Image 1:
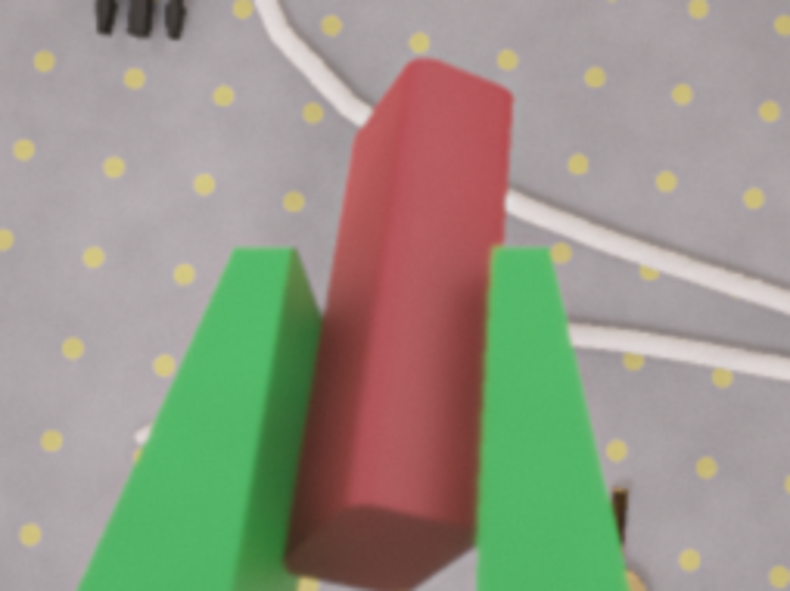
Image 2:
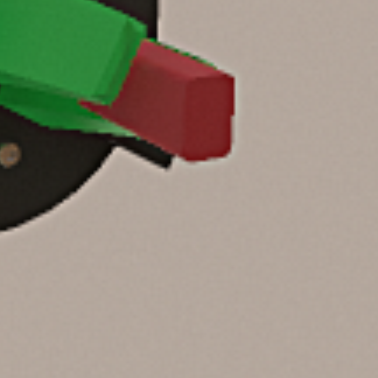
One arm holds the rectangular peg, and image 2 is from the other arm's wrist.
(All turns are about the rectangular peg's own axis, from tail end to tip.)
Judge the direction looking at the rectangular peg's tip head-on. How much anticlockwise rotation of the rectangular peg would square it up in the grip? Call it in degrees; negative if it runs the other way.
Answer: -30.6
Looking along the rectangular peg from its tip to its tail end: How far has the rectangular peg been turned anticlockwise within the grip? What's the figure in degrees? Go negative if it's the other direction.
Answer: 30.6
